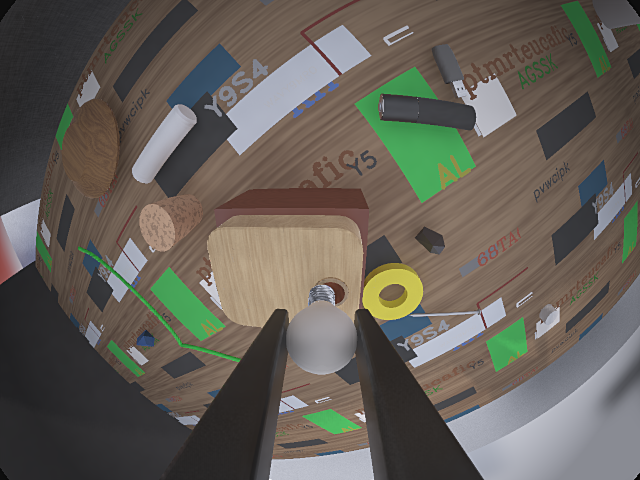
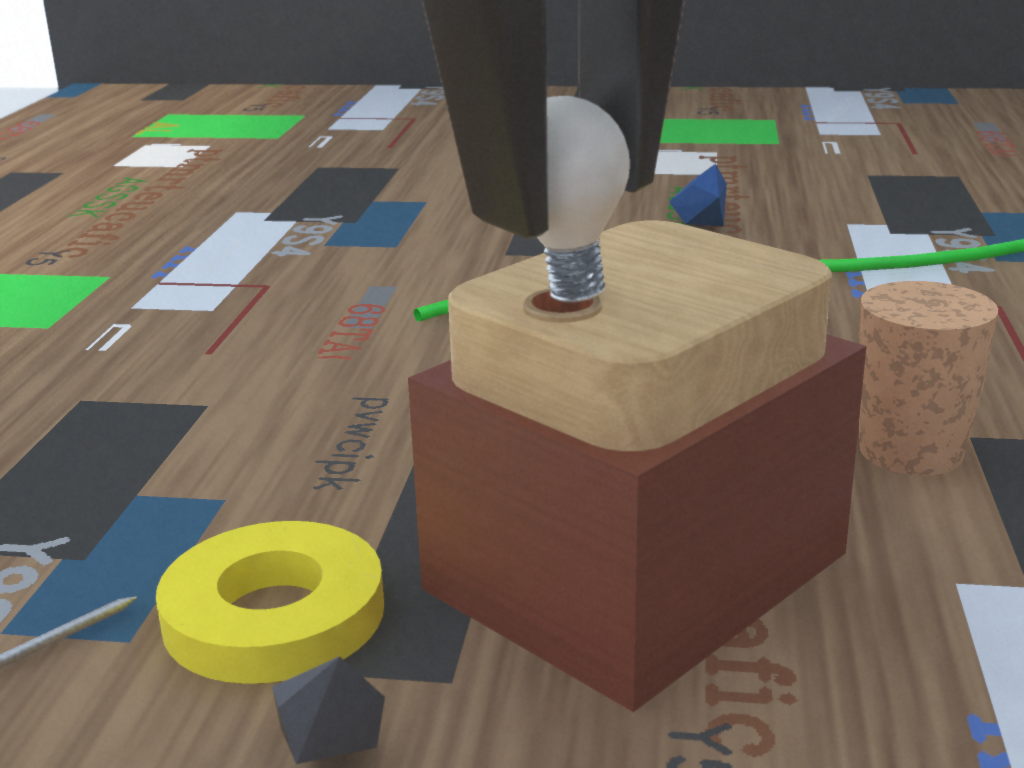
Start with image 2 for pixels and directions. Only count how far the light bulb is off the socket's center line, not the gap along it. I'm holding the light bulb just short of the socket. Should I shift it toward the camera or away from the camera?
I should shift it toward the camera.

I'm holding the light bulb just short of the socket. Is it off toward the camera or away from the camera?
It's off away from the camera.

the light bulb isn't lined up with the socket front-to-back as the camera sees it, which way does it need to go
forward, toward the camera

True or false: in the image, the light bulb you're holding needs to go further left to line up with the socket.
True

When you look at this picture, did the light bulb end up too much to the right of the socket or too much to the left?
right

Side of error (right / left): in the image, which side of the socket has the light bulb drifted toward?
Right

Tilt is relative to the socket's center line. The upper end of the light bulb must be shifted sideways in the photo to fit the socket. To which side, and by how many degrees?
Right, 6°

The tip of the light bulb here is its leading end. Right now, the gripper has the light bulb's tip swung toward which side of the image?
Right
